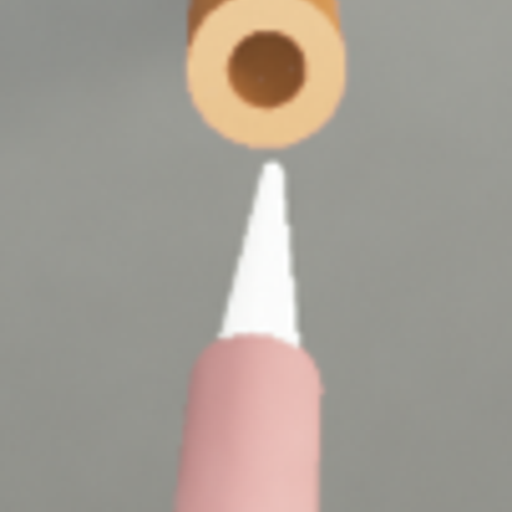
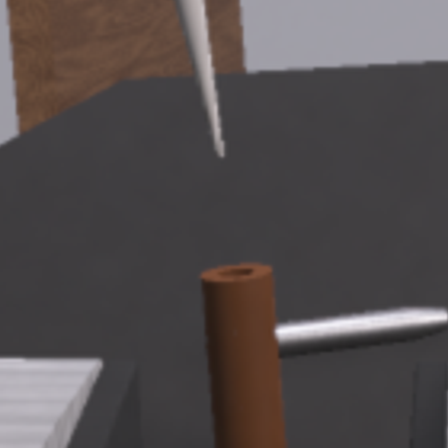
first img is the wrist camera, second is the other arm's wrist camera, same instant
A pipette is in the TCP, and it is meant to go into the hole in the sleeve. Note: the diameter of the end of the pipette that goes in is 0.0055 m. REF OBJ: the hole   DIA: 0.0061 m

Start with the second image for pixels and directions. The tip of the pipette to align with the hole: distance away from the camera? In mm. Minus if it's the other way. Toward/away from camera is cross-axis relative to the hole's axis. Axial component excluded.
0
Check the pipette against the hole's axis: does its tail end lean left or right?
left
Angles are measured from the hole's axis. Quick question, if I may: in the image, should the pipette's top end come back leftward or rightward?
It should come back 7° rightward.
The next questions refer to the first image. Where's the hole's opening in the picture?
(266, 69)
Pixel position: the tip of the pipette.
(271, 170)
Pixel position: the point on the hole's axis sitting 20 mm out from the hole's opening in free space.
(272, 151)
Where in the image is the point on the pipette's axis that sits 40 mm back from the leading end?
(249, 455)
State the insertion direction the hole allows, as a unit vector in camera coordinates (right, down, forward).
[-0.02, -0.46, 0.89]
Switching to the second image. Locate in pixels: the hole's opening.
(236, 272)
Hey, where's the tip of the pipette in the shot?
(220, 154)
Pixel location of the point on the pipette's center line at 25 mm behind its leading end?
(190, 7)
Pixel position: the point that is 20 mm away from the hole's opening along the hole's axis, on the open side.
(227, 154)
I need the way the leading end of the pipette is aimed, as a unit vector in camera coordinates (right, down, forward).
[0.18, 0.98, 0.10]
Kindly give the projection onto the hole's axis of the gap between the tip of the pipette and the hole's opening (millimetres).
20 mm
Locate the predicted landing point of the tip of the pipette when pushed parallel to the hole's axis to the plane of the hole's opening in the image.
(229, 273)
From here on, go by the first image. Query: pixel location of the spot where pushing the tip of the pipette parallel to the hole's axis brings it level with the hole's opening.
(266, 86)
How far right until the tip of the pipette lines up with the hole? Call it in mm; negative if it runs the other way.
0
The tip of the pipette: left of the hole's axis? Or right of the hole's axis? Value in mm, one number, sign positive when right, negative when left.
0
